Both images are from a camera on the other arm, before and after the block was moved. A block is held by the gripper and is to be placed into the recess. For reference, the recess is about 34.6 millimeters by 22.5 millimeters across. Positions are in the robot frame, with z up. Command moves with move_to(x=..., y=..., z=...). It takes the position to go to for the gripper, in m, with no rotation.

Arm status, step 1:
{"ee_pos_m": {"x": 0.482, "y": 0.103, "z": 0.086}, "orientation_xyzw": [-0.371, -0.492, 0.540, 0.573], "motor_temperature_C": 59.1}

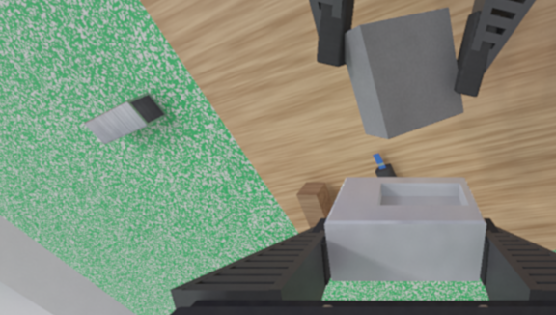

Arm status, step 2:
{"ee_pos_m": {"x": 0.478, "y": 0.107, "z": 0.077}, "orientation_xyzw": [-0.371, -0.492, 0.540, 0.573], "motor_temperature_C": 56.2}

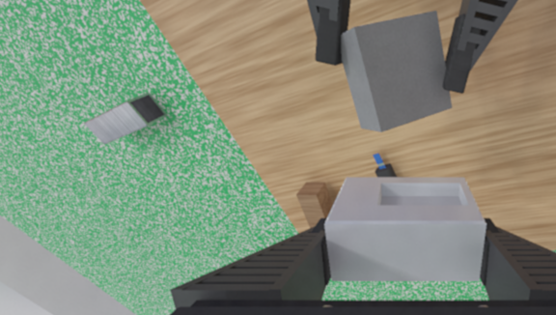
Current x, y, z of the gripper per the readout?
{"x": 0.478, "y": 0.107, "z": 0.077}
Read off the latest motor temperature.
56.2 C
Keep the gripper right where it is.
move_to(x=0.478, y=0.107, z=0.077)
